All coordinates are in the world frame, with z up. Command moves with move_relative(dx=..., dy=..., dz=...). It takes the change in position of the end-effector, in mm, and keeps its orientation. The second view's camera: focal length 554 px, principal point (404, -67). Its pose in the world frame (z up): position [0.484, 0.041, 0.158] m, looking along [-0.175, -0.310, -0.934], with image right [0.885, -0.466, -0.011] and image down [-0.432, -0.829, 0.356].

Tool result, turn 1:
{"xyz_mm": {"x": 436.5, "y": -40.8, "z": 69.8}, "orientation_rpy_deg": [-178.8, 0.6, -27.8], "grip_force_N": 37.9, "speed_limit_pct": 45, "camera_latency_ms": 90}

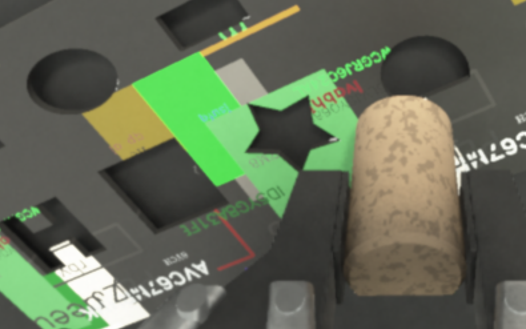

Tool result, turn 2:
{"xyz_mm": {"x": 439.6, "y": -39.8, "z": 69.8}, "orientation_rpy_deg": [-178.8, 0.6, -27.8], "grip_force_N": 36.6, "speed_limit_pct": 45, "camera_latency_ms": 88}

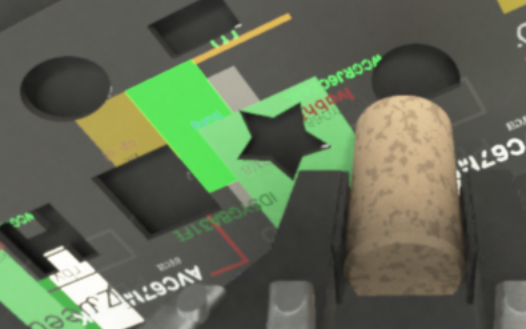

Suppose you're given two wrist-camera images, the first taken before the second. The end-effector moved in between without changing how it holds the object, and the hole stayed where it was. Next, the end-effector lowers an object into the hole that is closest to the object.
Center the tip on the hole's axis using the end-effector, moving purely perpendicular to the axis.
move_relative(dx=4.5, dy=2.1, dz=0.0)

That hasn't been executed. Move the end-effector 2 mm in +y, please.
move_relative(dx=0.0, dy=2.0, dz=0.0)

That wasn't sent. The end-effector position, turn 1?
{"x": 436.5, "y": -40.8, "z": 69.8}
